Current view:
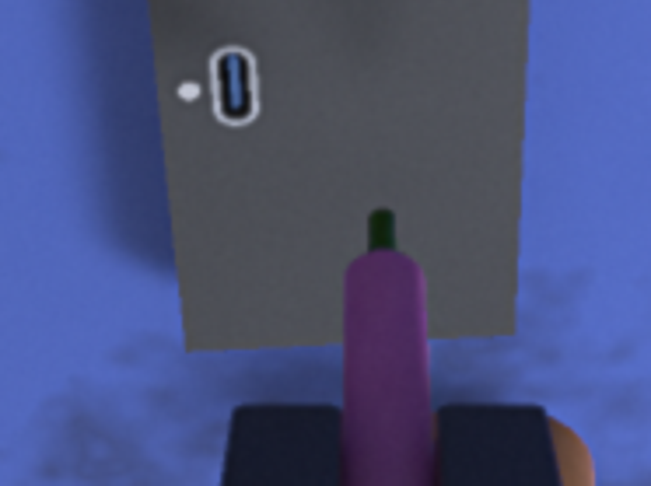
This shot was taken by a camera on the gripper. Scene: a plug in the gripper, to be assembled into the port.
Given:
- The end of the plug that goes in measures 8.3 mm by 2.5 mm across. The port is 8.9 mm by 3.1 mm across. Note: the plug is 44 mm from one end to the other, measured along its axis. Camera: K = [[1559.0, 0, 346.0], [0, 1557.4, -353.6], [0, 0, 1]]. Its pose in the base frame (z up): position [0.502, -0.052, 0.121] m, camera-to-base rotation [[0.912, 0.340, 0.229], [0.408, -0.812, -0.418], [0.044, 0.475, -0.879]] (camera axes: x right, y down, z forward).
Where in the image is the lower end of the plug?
[381, 237]
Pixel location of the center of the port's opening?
[234, 86]
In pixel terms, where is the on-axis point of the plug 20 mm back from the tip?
[386, 438]
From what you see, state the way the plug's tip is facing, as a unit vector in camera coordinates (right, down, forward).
[0.00, -0.47, 0.88]
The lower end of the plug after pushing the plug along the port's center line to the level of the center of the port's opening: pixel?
[373, 133]
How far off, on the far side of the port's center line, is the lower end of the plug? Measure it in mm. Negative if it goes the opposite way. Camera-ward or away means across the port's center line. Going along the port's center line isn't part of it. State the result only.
7
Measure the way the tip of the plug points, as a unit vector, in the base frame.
[0.04, 0.01, -1.00]
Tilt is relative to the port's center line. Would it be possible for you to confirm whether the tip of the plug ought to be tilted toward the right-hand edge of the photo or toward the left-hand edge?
It ought to be tilted toward the left-hand edge.
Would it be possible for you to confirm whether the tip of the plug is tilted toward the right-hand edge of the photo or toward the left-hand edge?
It is tilted toward the right-hand edge.
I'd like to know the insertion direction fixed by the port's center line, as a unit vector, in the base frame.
[0.00, 0.00, -1.00]
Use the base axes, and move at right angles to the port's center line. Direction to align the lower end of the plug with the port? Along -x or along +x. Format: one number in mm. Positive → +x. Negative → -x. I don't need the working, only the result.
-15
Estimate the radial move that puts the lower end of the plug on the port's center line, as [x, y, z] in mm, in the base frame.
[-15.0, 0.8, 0.0]
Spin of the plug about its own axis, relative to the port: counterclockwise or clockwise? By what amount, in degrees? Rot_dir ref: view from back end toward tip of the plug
Clockwise, 1°
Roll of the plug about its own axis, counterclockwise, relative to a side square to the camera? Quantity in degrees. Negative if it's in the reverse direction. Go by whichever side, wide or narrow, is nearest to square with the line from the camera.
-2
